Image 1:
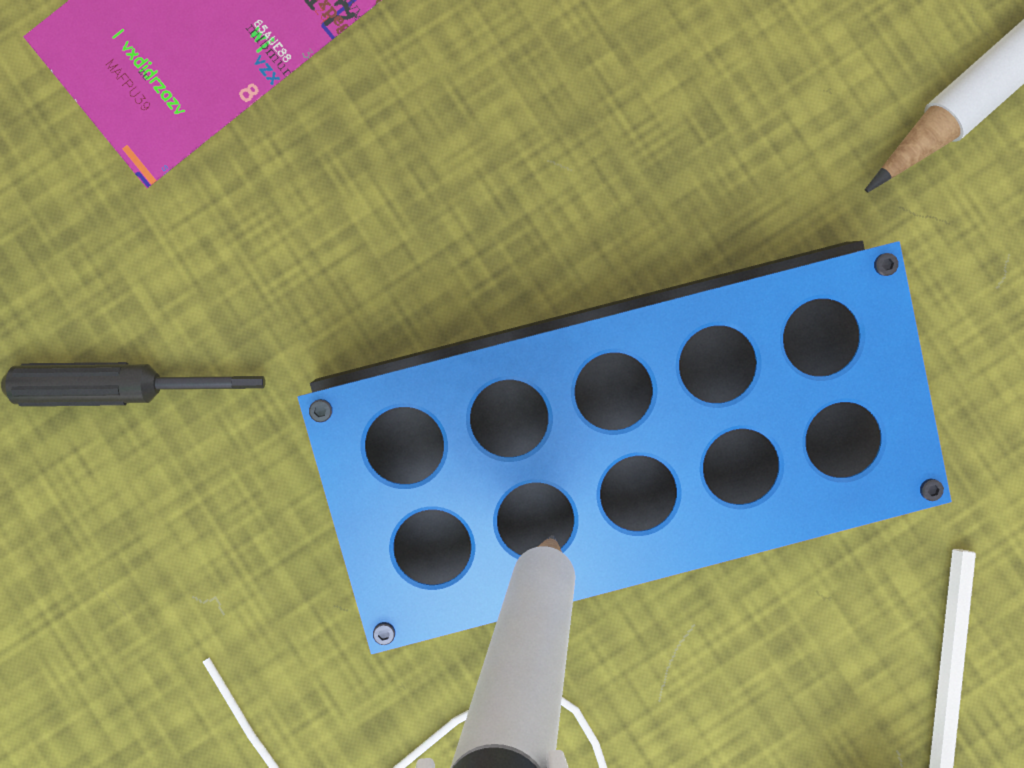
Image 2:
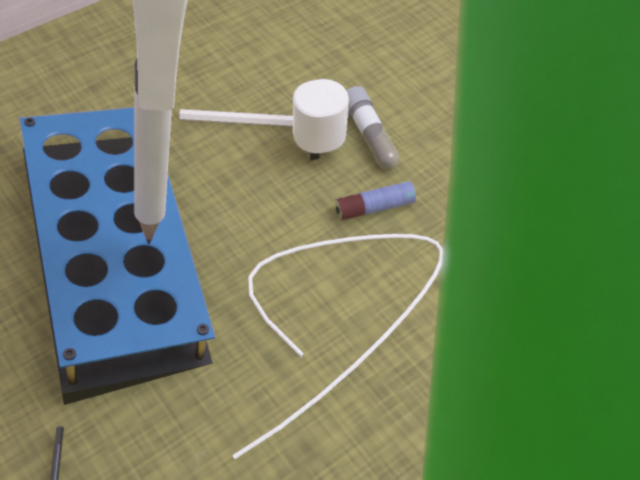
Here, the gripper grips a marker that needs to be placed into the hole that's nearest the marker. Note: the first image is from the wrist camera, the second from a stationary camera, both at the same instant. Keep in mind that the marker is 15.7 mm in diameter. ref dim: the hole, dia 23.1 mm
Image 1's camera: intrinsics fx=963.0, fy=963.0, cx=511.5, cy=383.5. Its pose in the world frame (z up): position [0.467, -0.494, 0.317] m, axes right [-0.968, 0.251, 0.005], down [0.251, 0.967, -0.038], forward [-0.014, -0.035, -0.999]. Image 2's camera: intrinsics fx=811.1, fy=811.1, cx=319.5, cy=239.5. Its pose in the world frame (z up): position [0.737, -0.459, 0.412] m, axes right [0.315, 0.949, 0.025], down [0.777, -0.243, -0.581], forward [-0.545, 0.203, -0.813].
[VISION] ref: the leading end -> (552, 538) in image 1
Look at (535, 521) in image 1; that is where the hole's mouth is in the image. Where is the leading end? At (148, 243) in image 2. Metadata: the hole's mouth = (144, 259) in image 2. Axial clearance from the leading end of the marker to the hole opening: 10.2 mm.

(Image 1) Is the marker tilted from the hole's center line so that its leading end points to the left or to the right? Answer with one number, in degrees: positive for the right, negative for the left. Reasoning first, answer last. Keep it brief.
Leading end at (552, 538)
50 mm back along its center line: (539, 598)
If it were straight, that would be at (570, 597)
The difference has a component of 30.7 px to the left
At about 4.28 px/mm, that's 30.7 / 4.28 = 7.2 mm
Its rear end leans asin(7.2 / 50) = 8° that way, so its leading end points to the right
=> 8

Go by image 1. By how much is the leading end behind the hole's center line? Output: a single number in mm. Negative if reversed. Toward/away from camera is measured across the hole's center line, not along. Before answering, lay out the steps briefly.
Image 1: leading end at (552, 538), hole at (535, 521)
Image 2: leading end at (148, 243), hole at (144, 259)
Let g be the gap along the axis, d the offset away from image 1's camera, and s the offset to the right in image 1
s ≈ 3.2 mm
In image 1 it looks 5.8 mm out along the axis: 0.27 g + 0.96 d - 0.02 s = 5.8
In image 2 it looks 9.2 mm out along the axis: 0.59 g + 0.19 d + 0.78 s = 9.2
Solving: g = 10.3 mm, d = 3.2 mm
=> 3.2
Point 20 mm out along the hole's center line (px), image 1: (540, 540)
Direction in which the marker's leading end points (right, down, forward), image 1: [0.10, -0.13, 0.99]
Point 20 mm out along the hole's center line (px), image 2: (144, 238)
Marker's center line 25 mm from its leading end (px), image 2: (149, 220)
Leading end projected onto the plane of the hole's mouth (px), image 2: (148, 254)
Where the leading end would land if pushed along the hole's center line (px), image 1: (549, 528)

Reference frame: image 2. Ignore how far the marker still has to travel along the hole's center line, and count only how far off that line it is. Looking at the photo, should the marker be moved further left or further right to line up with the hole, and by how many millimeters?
Further left, 2.4 mm

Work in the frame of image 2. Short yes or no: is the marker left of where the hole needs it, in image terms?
No
